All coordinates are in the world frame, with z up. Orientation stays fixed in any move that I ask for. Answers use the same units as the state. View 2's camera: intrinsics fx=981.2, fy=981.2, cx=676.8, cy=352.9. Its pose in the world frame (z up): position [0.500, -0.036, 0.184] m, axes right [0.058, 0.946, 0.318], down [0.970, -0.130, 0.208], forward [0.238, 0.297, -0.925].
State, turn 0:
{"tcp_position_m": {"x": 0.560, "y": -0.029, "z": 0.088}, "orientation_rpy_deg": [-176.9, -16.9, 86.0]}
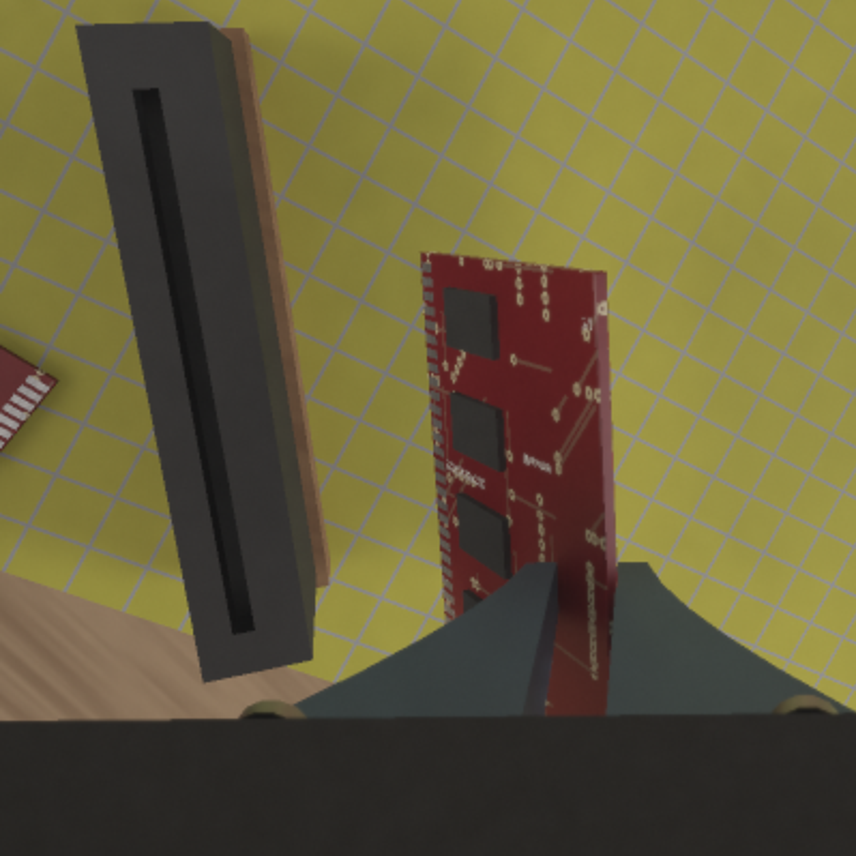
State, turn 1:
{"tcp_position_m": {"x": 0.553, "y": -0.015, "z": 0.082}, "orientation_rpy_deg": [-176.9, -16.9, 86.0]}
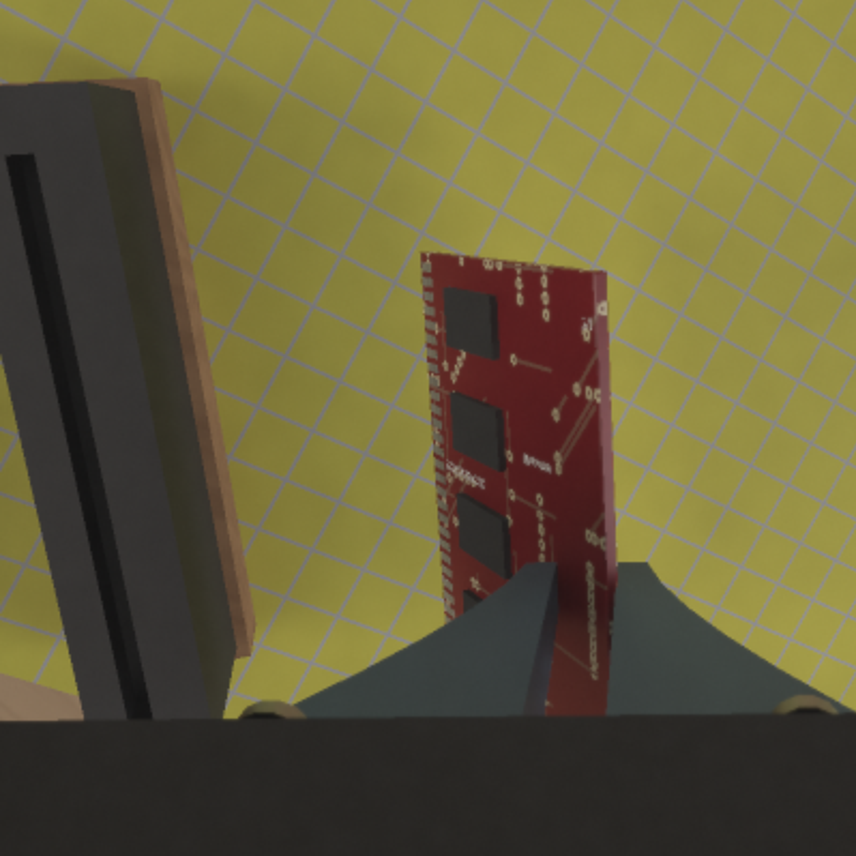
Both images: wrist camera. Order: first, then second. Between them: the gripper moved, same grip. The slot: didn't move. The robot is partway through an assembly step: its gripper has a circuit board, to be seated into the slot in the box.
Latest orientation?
[-176.9, -16.9, 86.0]
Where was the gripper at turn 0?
{"x": 0.560, "y": -0.029, "z": 0.088}
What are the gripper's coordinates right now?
{"x": 0.553, "y": -0.015, "z": 0.082}
